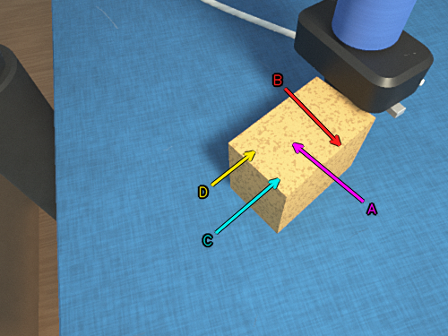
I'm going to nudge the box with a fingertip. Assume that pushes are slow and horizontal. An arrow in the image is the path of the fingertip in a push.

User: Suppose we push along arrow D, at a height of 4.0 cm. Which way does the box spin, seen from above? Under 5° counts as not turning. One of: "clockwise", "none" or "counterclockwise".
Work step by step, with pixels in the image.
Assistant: The push goes from [212, 184] to [253, 152].
In the image, it goes mostly right.
The center of mass is at [296, 155]. Projected to the push's height, it's at [298, 149].
The push's line passes above the center of mass.
Pushing right, above the center of mass, turns it clockwise.
Answer: clockwise
